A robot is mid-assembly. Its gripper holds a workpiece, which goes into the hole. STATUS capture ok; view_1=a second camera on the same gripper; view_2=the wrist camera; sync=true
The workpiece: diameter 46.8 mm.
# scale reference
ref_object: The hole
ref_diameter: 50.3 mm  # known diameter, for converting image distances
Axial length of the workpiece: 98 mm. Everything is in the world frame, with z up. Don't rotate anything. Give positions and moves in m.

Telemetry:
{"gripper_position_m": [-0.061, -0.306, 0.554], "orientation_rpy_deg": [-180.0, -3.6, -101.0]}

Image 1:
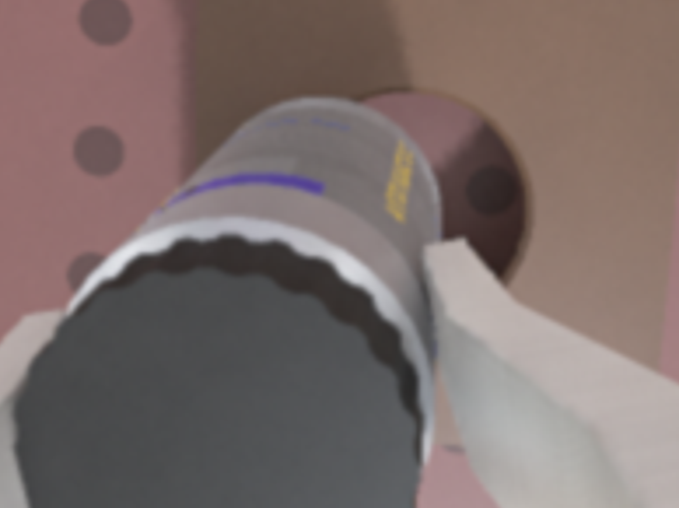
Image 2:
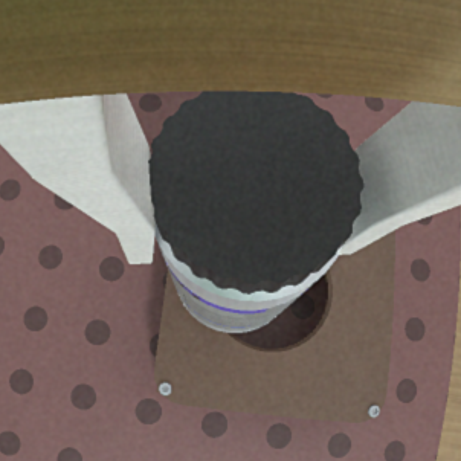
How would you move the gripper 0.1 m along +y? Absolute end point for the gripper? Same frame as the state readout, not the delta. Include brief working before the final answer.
Now at [-0.061, -0.306, 0.554]
Move by [0.000, 0.100, 0.000]
x: -0.061 + 0.000 = -0.061
y: -0.306 + 0.100 = -0.206
z: 0.554 + 0.000 = 0.554
So: [-0.061, -0.206, 0.554]
